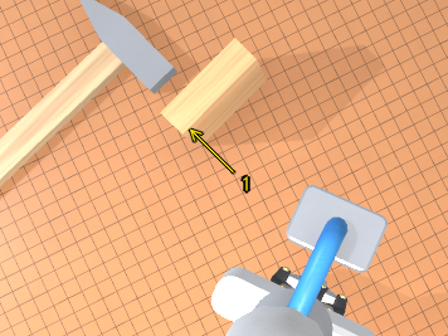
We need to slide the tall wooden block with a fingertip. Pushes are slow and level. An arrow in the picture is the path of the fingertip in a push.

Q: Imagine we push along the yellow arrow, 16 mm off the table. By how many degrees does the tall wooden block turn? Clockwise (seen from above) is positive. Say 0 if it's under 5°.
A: 41
